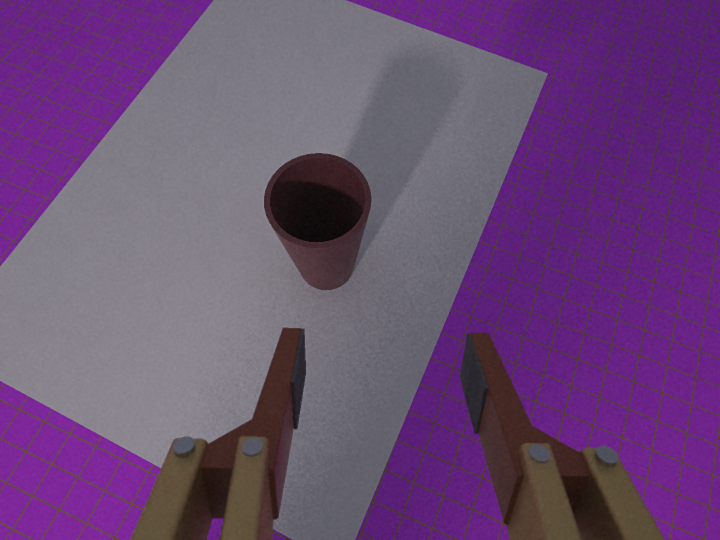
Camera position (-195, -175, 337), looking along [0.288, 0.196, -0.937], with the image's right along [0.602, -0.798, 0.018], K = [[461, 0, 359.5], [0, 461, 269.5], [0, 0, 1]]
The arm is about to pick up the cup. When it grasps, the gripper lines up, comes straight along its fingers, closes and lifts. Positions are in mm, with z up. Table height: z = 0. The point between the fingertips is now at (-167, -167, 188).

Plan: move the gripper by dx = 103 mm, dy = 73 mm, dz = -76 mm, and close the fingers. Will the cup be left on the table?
Yes

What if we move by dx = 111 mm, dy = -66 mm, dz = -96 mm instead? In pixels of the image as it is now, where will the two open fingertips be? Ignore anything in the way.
(539, 296) and (629, 299)

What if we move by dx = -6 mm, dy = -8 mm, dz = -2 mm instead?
(312, 382) and (472, 385)

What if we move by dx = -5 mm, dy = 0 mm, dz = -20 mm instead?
(302, 372) and (443, 376)

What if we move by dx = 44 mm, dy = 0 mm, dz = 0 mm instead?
(384, 251) and (530, 255)
